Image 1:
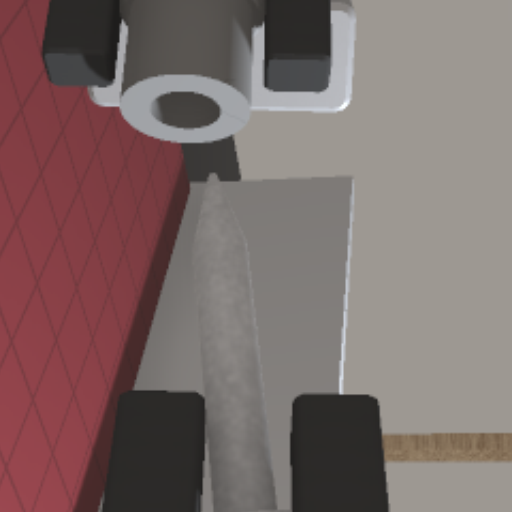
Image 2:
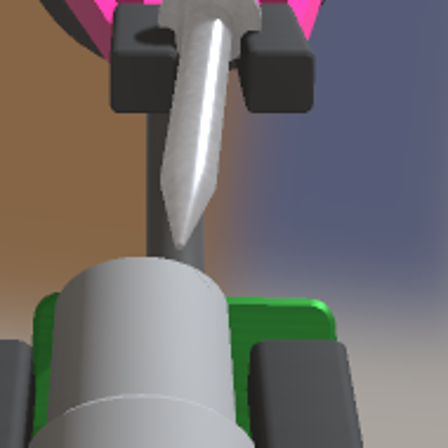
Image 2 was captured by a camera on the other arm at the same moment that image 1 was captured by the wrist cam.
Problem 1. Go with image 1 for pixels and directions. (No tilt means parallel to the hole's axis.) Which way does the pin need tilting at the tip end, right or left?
Right

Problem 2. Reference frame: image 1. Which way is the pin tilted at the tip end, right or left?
Left

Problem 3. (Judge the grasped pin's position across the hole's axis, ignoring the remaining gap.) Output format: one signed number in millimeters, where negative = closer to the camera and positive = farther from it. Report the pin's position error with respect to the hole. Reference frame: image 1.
-2

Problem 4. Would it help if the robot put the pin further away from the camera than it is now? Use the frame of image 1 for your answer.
Yes

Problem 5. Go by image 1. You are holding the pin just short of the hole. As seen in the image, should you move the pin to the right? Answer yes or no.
No

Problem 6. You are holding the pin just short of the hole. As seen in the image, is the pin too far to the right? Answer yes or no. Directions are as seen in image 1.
Yes

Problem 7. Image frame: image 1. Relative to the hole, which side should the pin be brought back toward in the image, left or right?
Left
